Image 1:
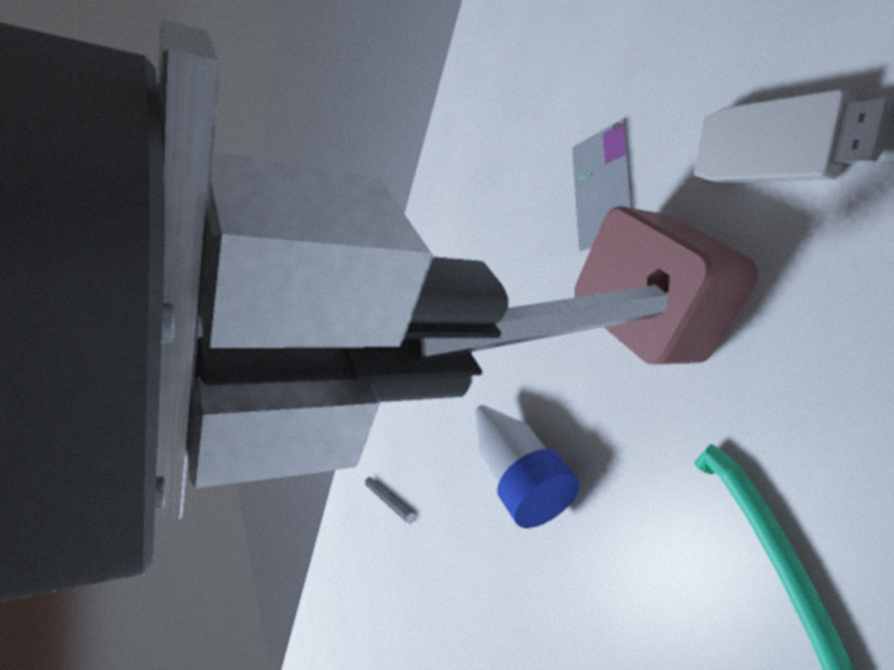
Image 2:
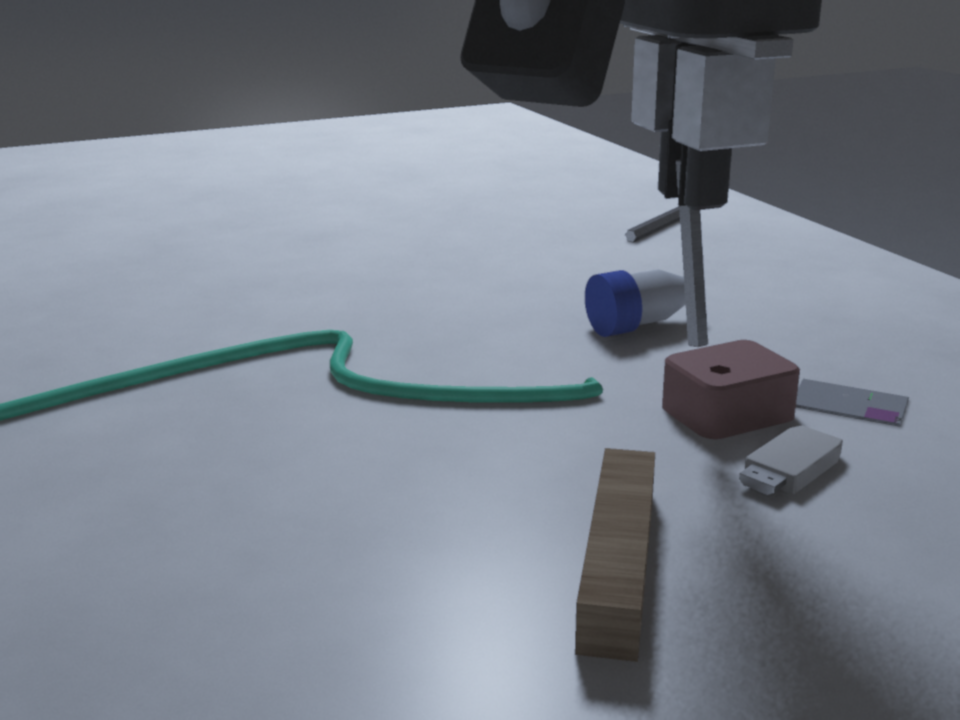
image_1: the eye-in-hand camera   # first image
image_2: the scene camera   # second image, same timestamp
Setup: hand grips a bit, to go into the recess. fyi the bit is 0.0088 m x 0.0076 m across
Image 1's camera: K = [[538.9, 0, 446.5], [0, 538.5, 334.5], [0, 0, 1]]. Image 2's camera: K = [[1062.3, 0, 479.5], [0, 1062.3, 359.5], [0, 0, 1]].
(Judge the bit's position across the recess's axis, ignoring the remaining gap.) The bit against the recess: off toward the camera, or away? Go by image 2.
toward the camera
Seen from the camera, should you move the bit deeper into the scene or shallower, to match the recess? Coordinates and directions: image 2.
Deeper
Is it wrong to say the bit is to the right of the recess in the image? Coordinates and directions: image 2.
Yes
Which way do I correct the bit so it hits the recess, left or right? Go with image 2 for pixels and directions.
right
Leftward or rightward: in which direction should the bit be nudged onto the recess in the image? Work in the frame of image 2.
Rightward
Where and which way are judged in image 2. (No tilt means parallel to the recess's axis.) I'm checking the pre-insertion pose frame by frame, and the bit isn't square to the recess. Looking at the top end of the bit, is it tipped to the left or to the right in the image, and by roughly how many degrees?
To the left, about 7°
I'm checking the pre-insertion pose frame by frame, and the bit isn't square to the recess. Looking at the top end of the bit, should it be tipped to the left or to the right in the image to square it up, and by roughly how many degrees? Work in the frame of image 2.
To the right, about 7°
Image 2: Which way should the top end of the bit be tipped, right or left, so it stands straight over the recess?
It should be tipped right.
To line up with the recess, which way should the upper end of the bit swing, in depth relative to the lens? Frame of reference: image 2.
Toward the lens
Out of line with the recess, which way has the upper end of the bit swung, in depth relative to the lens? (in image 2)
Away from the lens
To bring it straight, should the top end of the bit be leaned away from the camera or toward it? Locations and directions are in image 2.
Lean it 5 degrees toward the camera.
